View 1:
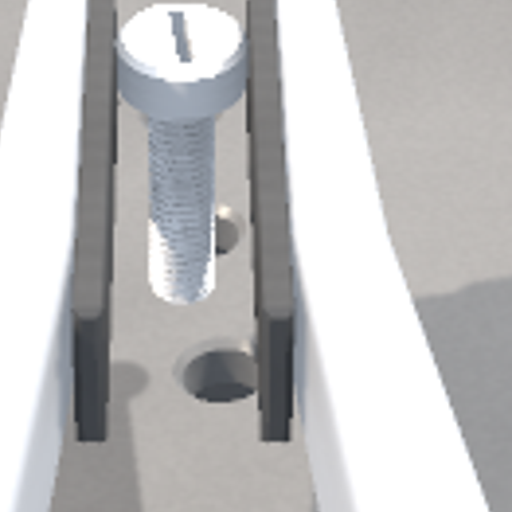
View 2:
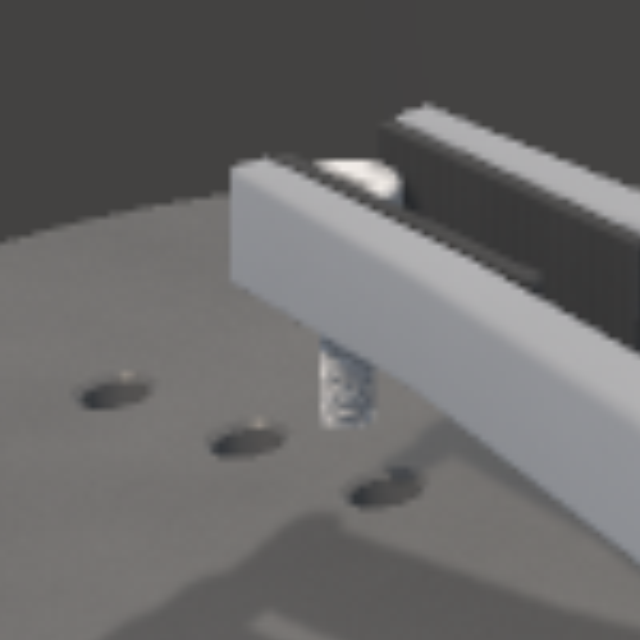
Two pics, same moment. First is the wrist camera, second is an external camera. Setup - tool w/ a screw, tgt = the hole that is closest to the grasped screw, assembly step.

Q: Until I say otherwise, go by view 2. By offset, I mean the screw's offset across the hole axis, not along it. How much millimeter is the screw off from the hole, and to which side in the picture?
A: 3 mm to the left

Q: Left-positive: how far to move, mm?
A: -3 mm

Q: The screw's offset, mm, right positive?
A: -3 mm

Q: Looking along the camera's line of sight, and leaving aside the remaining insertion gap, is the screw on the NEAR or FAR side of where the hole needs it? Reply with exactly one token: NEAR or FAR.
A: NEAR

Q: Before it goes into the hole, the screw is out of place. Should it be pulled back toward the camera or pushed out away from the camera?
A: Pushed out

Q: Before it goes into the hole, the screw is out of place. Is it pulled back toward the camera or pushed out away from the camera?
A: Pulled back

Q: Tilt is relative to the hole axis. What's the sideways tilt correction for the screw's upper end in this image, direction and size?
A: Left, 5°

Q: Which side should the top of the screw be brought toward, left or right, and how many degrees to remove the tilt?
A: Left, 5°

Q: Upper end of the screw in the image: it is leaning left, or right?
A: right
